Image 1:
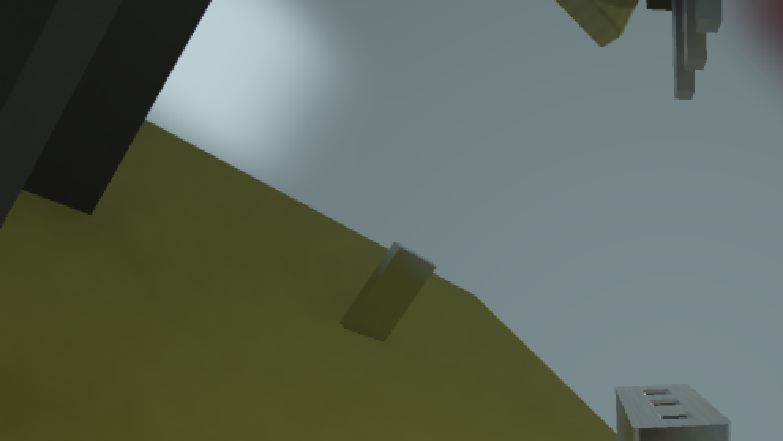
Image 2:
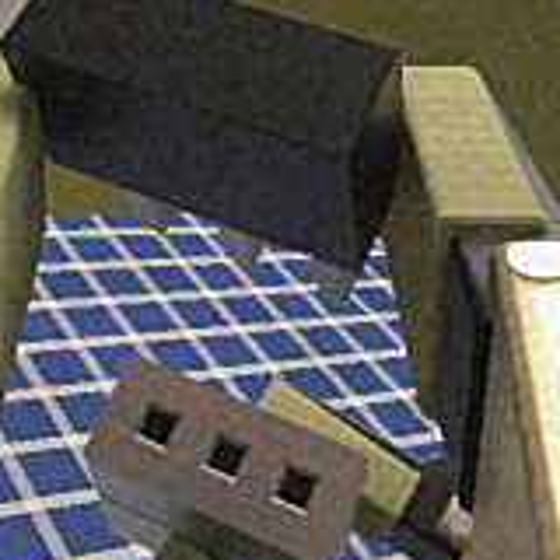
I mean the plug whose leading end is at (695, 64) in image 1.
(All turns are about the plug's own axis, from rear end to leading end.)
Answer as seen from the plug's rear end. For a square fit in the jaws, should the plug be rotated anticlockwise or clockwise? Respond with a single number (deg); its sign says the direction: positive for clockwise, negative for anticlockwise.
-26
